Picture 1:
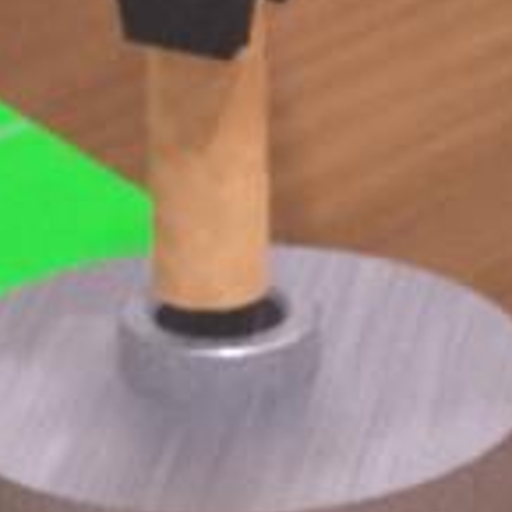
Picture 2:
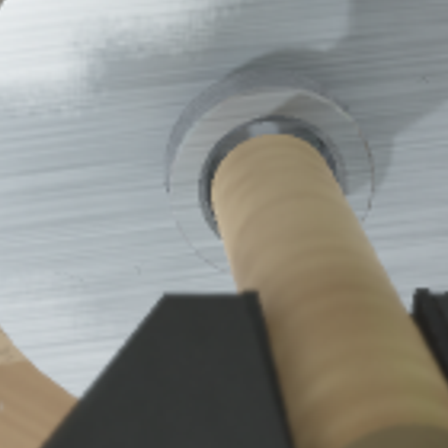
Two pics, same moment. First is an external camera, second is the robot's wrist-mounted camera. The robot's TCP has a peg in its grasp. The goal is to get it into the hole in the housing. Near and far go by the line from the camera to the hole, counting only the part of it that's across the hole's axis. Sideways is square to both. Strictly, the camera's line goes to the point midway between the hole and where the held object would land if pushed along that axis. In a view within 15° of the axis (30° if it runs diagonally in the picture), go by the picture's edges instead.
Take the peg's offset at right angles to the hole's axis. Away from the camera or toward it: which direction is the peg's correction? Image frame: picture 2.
Away from the camera.
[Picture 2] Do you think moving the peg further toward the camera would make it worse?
Yes
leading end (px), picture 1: [211, 285]
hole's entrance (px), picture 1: [219, 308]
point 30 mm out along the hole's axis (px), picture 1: [214, 42]
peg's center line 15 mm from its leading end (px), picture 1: [208, 152]
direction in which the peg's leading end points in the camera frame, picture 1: [0.00, 0.95, 0.32]
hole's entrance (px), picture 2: [273, 188]
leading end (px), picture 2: [272, 192]
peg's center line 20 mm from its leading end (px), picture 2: [307, 276]
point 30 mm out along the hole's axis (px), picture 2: [329, 321]
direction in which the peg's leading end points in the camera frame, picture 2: [0.00, -0.40, 0.92]
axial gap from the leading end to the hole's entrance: 2.9 mm
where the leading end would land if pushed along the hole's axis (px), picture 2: [268, 181]
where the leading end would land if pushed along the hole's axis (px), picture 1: [211, 310]
